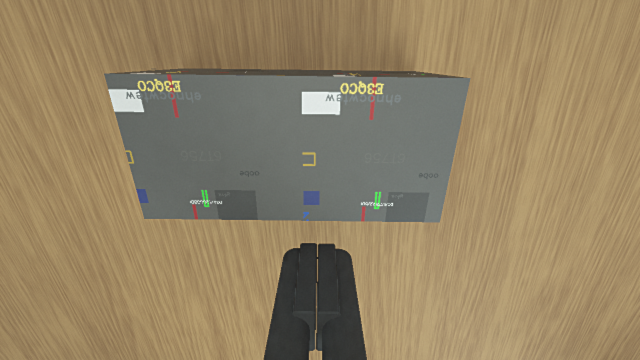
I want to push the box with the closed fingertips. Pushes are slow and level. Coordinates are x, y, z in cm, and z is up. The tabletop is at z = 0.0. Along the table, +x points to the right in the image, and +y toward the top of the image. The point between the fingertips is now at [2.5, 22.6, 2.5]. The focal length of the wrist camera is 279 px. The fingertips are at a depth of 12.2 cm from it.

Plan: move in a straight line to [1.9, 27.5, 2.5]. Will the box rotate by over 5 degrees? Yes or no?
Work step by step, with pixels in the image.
The push goes from [317, 259] to [299, 152].
In the image, it goes mostly up.
The center of mass is at [296, 135].
The push's line passes through the center of mass.
Pushing up, through the center of mass, slides it with almost no turn.
Answer: No
